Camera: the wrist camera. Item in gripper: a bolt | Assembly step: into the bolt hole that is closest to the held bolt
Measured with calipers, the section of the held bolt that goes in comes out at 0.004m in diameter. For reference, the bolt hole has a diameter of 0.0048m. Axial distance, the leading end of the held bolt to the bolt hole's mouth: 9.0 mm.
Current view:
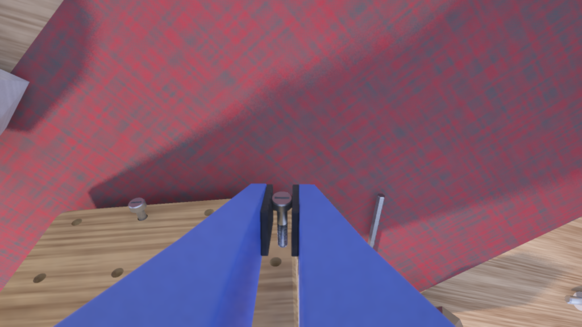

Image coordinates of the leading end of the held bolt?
(282, 243)
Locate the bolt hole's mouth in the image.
(275, 261)
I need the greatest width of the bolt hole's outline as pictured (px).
12
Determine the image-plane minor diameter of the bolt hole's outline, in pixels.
9
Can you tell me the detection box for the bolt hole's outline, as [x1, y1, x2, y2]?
[269, 257, 281, 266]
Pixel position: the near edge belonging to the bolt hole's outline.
(276, 266)
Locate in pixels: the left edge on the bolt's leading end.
(277, 244)
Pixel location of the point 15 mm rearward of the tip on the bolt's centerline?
(282, 216)
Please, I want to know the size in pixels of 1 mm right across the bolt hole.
2.5
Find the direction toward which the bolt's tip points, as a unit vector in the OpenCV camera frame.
[0.00, 0.80, 0.60]
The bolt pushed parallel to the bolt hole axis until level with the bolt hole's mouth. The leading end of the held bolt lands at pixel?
(284, 259)
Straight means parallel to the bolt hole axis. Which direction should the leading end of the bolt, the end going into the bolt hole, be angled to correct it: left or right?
right
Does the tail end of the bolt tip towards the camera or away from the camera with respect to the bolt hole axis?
Towards
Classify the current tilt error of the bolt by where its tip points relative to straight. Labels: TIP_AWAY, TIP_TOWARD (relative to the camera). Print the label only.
TIP_AWAY
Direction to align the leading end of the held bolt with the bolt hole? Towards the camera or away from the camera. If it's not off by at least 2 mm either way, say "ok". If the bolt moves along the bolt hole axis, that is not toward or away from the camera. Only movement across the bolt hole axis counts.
ok
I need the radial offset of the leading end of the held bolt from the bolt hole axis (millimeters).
3.8
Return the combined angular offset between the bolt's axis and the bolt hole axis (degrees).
5
